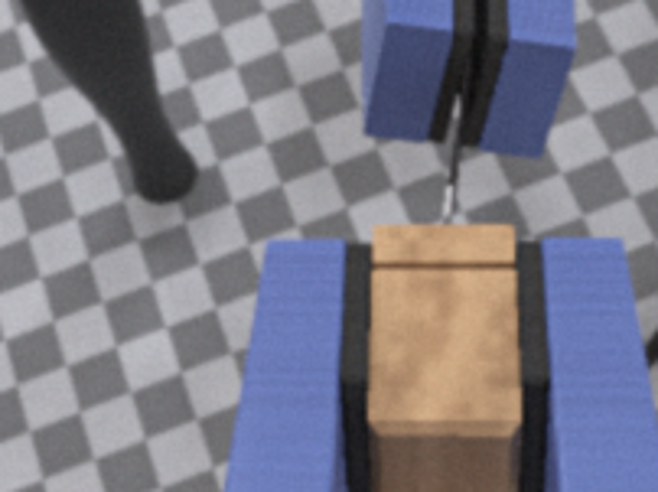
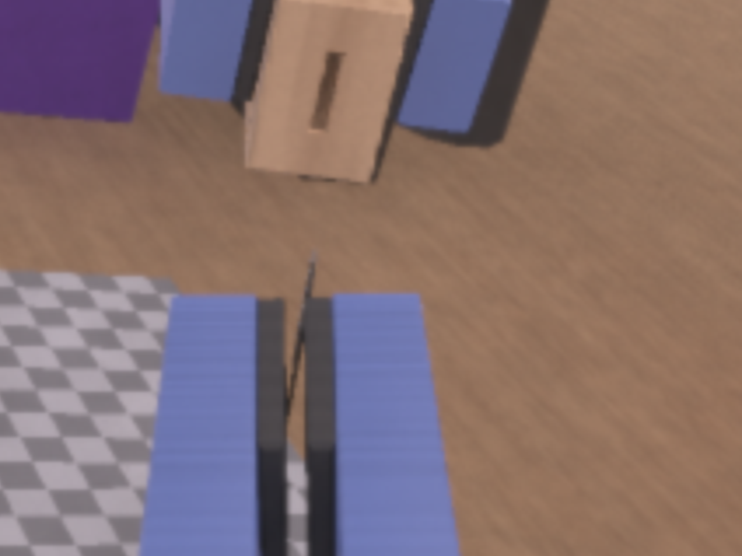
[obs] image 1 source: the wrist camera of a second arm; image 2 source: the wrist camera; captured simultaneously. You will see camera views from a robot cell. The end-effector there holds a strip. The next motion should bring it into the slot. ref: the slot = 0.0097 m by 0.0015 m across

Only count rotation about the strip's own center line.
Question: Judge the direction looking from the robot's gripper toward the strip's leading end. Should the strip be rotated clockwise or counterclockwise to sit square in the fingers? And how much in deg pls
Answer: Counterclockwise, 11 degrees

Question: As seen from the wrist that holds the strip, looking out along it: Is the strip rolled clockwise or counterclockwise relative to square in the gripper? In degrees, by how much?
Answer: Clockwise, 11 degrees

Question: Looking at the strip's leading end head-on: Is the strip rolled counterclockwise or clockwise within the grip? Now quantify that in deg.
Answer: Counterclockwise, 11 degrees
